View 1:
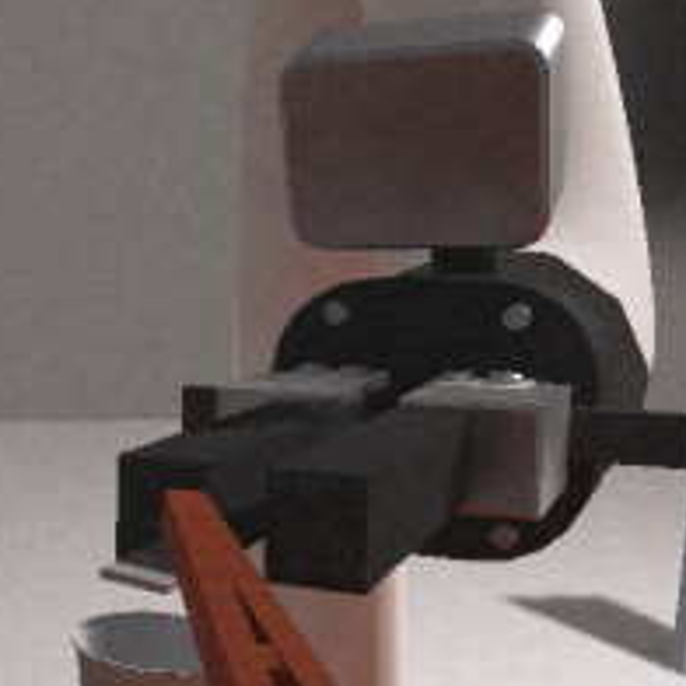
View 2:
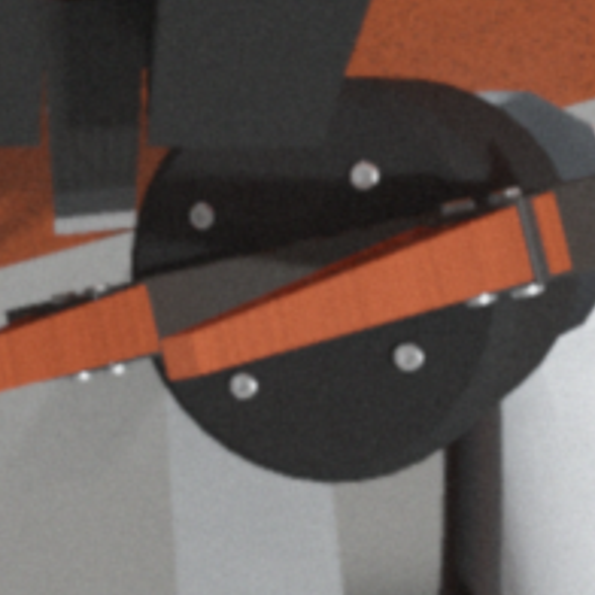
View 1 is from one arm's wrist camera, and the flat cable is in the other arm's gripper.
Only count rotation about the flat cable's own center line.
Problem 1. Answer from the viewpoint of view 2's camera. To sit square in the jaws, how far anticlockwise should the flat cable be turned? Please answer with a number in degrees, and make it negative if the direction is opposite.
-6
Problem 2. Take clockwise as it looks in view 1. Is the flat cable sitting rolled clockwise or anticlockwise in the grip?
Clockwise
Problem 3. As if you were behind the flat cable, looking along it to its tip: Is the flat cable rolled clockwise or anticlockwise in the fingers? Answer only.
Anticlockwise
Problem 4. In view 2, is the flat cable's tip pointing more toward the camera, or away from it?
Away
